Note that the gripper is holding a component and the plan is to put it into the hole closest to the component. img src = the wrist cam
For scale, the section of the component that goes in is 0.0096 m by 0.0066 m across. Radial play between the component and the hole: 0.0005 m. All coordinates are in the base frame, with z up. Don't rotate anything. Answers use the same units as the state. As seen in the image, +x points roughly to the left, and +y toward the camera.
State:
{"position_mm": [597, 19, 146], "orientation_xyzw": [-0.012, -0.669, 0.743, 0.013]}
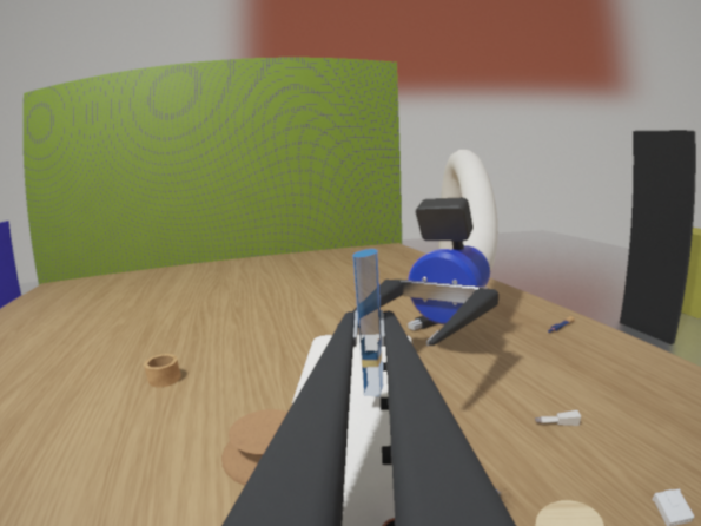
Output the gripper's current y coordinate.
19 mm
